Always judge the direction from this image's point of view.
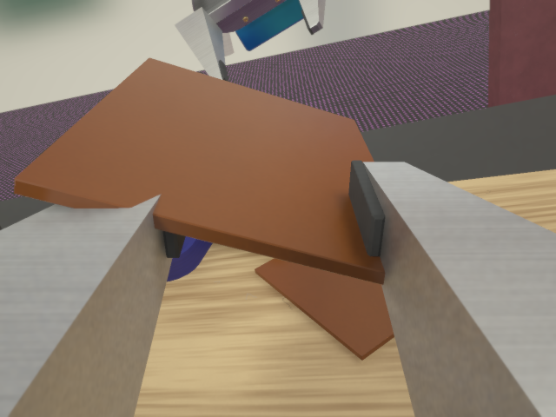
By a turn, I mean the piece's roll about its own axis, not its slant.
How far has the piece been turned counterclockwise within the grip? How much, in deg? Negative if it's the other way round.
-17
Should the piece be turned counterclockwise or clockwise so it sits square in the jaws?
counterclockwise
